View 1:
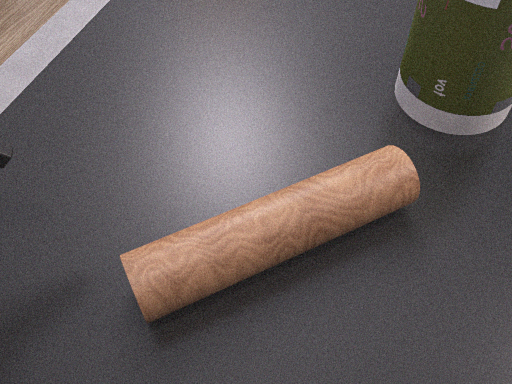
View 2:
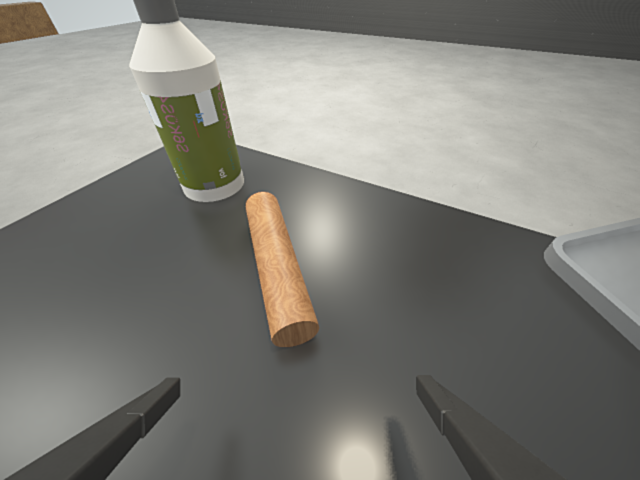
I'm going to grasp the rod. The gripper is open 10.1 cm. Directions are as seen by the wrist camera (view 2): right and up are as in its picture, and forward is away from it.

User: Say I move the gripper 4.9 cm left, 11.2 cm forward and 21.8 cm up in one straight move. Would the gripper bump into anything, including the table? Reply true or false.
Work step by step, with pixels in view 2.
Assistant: Path of the gripper's tip: [298, 385] to [250, 53]
Height above the table: 5.4 cm to 12.8 cm
After 21.6 cm, a finger hits the bottle at [180, 73].
Answer: true

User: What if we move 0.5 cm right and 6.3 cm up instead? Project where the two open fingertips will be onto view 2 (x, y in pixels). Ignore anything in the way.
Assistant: [192, 239] and [427, 237]

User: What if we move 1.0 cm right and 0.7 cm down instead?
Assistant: [205, 403] and [440, 400]
